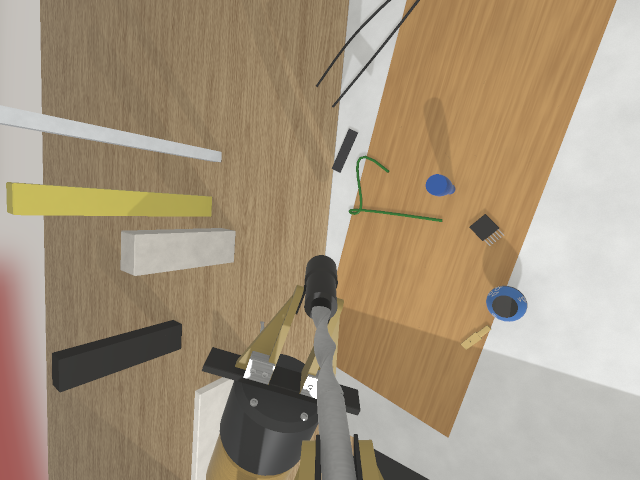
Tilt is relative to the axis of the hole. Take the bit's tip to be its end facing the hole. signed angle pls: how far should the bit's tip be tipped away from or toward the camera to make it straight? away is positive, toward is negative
+4°
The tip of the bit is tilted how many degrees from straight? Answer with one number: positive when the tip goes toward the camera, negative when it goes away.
+4°
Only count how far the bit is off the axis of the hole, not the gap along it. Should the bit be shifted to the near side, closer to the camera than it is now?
Yes
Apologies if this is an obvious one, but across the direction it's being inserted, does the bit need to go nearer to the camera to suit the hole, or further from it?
nearer
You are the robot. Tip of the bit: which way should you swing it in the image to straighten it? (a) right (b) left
a
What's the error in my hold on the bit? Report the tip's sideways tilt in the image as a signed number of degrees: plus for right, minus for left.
-4°
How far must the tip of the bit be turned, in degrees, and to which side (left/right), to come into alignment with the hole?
4 degrees, right
